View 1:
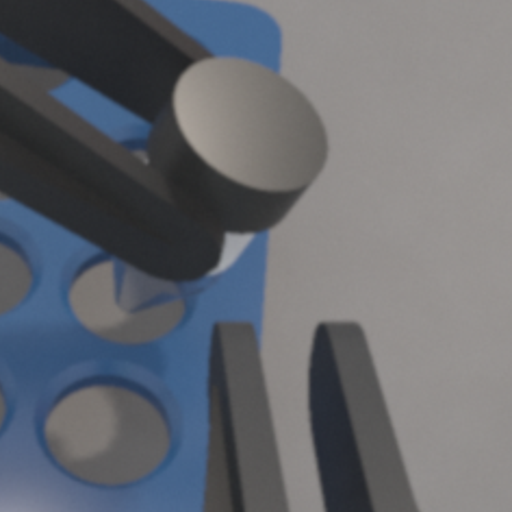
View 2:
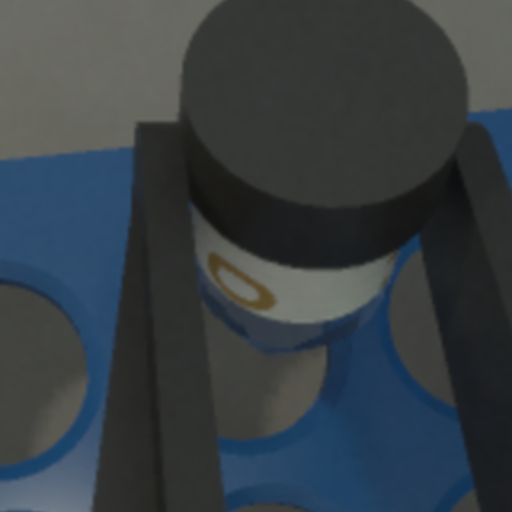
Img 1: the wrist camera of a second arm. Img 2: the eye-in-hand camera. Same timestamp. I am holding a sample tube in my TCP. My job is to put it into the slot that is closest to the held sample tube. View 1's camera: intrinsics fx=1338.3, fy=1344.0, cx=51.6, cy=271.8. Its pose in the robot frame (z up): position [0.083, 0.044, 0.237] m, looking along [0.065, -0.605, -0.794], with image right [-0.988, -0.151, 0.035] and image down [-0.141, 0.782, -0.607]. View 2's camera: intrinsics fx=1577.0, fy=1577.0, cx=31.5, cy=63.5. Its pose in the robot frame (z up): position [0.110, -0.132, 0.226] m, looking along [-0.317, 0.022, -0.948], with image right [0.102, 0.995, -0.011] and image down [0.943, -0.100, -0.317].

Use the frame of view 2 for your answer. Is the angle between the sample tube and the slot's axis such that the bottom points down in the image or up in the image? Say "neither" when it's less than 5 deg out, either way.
Down
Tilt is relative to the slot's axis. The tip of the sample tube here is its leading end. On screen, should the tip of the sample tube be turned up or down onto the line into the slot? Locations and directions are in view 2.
up
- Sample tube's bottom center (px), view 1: (128, 300)
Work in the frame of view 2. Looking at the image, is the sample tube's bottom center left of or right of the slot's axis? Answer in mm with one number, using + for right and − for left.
4
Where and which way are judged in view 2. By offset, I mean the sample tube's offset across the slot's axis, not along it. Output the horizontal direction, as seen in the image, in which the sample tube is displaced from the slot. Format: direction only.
right
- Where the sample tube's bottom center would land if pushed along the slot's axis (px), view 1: (127, 303)
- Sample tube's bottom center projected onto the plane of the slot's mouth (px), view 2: (271, 337)
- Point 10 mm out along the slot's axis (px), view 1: (133, 254)
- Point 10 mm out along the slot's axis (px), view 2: (251, 329)
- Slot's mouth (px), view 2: (241, 342)
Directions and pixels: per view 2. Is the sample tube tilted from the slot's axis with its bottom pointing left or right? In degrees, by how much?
Right, 1 deg
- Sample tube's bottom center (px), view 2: (272, 336)
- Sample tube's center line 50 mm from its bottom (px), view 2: (320, 98)
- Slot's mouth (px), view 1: (128, 288)
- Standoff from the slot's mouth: 1 mm
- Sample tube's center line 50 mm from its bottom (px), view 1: (245, 132)
